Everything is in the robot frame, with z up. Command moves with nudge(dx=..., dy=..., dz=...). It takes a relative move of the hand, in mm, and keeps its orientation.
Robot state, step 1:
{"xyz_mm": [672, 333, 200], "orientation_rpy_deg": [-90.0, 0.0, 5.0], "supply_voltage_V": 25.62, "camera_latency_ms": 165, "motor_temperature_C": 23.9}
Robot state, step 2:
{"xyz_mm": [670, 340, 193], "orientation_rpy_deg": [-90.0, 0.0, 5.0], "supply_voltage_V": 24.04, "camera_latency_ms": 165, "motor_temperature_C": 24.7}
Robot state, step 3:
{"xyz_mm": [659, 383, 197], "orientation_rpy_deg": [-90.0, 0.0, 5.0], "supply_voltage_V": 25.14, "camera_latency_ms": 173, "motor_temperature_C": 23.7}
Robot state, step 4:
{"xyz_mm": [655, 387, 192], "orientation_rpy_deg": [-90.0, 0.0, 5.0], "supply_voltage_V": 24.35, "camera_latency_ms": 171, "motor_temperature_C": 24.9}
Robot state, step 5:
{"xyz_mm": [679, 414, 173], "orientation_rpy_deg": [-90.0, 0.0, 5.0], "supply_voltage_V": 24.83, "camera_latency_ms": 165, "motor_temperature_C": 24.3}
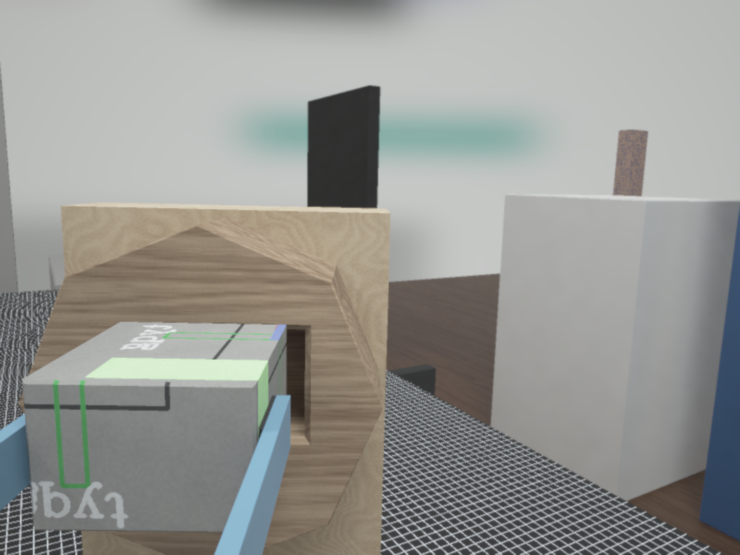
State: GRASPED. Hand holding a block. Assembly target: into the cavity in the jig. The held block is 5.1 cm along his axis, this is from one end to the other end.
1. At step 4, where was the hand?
[655, 387, 192]
